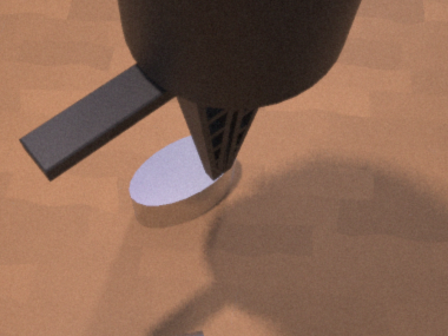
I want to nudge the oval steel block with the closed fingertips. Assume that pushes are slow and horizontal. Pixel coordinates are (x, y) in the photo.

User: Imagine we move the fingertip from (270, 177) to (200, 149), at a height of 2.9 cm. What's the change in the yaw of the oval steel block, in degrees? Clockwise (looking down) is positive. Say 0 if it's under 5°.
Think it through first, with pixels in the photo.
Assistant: In the photo, it goes mostly left.
The center of mass is at (184, 181). Projected to the push's height, it's at (184, 173).
The push's line passes above the center of mass.
Pushing left, above the center of mass, turns it counterclockwise.
Answer: -28
